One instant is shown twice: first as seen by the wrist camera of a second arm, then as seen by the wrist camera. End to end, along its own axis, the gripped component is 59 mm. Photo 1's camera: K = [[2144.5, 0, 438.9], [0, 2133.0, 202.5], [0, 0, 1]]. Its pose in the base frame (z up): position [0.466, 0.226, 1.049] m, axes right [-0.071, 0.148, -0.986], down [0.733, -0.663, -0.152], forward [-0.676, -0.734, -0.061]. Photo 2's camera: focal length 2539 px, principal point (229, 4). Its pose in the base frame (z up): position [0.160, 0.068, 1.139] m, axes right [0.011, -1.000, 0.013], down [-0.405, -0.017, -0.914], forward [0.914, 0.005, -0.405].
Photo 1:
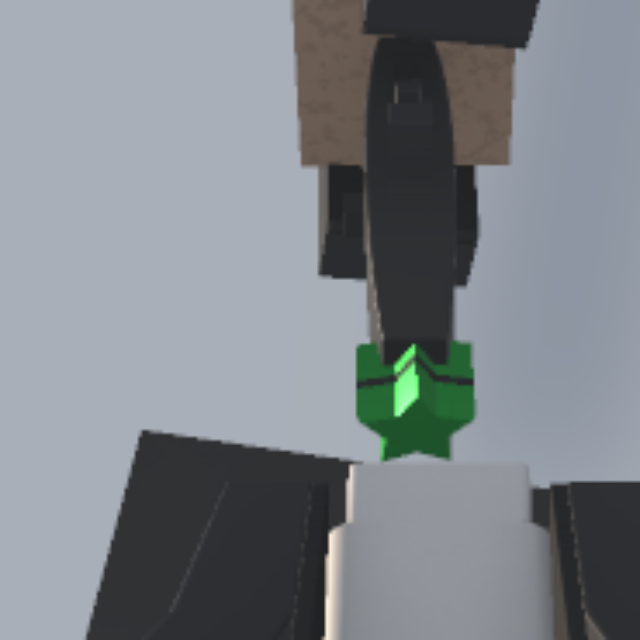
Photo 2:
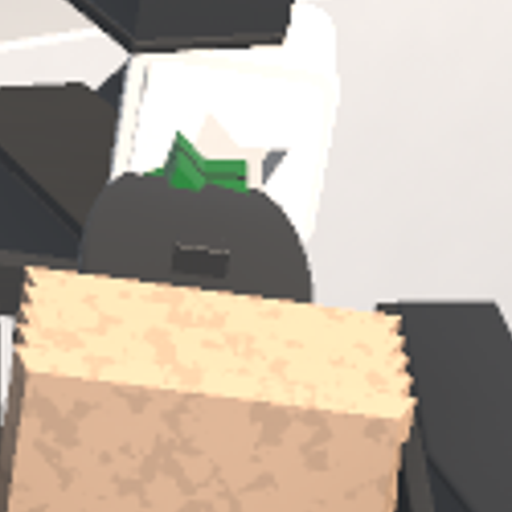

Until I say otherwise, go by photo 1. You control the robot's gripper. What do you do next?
Move the gripped component 2 mm right and 3 mm farther from the camera. Then guide it straight in.
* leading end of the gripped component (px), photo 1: (416, 433)
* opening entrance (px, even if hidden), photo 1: (439, 514)
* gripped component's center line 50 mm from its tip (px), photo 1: (404, 53)
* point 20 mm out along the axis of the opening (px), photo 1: (439, 337)
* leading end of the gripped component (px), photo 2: (189, 186)
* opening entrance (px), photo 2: (220, 181)
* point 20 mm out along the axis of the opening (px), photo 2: (216, 281)
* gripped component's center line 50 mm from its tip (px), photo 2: (189, 470)
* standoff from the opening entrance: 7 mm
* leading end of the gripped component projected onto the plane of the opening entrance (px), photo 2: (191, 155)
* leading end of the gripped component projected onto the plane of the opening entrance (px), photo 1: (415, 496)
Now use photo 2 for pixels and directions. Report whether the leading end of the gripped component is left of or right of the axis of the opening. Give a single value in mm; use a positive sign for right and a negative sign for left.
-3
